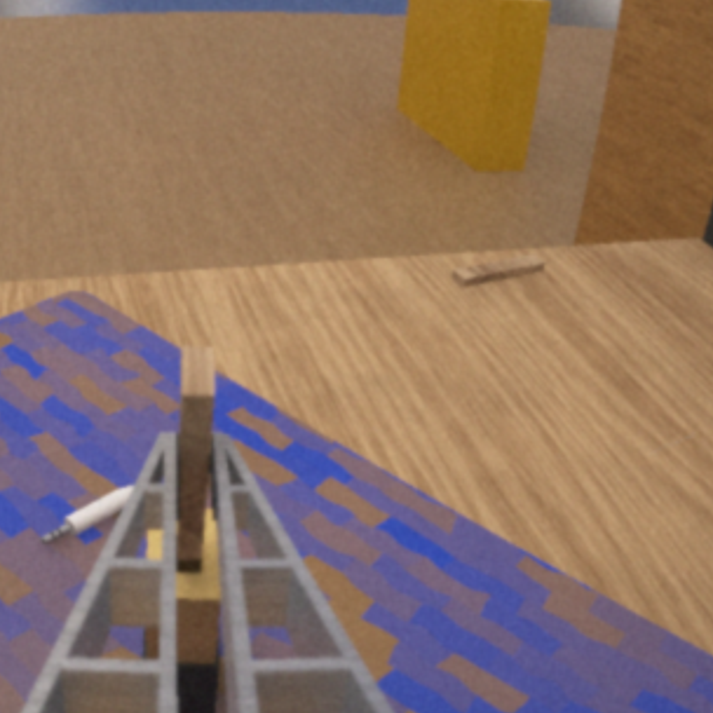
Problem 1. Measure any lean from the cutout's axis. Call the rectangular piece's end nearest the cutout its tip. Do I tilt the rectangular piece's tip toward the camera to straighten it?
Yes.
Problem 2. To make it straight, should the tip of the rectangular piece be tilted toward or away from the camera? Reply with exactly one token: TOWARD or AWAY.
TOWARD
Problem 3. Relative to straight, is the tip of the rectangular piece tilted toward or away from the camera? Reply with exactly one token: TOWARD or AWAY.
AWAY
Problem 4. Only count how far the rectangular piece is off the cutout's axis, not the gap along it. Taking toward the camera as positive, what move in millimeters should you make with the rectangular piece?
-1.7 mm
